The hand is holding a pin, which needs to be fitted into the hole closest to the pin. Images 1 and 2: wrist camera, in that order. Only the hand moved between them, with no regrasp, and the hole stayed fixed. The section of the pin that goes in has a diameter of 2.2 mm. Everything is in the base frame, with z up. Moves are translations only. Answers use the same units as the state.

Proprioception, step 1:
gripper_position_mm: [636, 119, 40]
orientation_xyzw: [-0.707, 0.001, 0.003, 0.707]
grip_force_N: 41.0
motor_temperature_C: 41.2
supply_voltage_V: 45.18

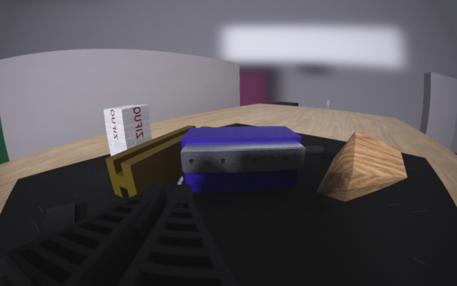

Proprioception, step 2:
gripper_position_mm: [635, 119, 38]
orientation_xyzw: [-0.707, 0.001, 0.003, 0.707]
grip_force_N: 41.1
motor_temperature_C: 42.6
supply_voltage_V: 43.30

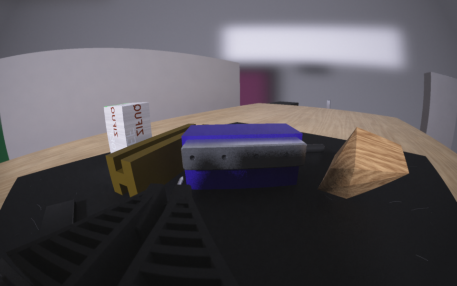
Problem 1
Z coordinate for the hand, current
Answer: 38 mm

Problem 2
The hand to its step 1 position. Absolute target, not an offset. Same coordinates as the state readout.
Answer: [636, 119, 40]
